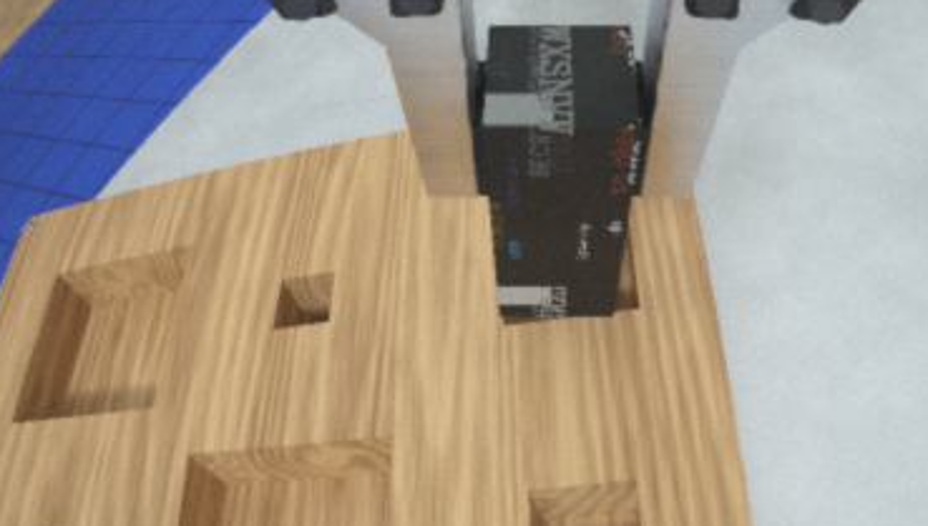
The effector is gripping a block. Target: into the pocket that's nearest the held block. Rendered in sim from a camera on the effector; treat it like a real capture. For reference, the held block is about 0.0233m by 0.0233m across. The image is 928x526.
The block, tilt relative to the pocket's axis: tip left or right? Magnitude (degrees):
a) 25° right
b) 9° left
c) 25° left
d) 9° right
b
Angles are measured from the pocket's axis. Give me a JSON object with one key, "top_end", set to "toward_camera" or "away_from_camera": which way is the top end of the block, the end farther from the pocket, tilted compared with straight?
{"top_end": "toward_camera"}
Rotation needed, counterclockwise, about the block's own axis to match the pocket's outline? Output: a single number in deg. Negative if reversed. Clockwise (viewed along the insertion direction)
3
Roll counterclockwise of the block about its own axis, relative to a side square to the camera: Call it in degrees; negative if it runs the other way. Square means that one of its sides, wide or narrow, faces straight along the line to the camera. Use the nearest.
2
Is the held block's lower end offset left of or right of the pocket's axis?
left
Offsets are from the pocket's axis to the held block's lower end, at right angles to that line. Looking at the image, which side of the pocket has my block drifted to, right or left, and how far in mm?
Left, 3 mm
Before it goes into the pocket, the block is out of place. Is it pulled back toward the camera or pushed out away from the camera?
Pulled back
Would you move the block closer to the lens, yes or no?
No
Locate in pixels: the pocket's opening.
(567, 262)
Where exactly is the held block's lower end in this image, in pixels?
(556, 268)
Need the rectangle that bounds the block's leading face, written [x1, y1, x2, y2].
[499, 224, 613, 317]
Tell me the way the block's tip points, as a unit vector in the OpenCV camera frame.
[0.00, 0.46, 0.89]
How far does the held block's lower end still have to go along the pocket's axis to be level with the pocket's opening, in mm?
6 mm
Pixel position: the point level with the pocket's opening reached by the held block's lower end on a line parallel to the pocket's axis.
(560, 286)
